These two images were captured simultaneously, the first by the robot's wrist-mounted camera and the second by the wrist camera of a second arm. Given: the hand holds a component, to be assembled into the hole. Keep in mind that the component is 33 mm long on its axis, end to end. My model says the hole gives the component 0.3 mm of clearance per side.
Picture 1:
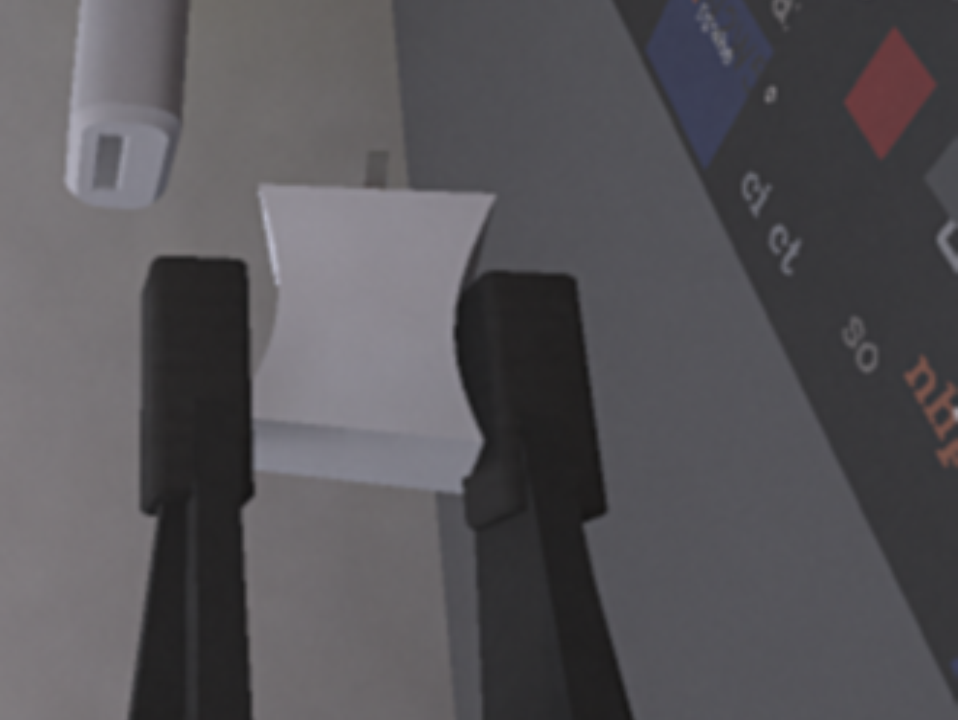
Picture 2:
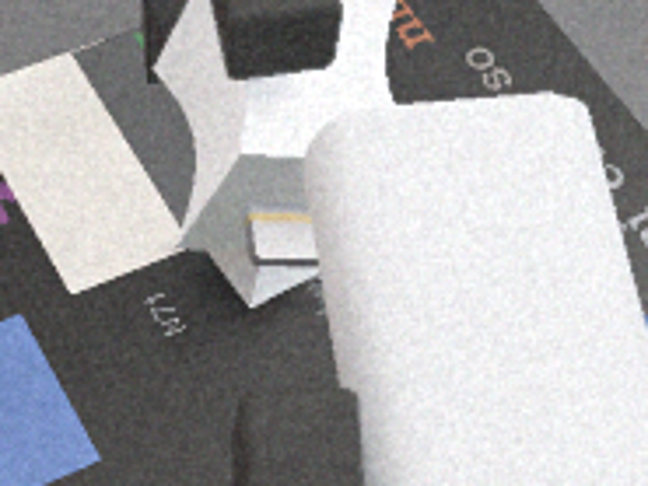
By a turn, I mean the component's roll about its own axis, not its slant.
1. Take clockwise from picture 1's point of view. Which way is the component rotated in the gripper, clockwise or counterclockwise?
counterclockwise
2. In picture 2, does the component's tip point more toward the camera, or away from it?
toward
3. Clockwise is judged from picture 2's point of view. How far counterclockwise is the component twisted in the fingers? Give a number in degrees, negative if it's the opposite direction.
-16
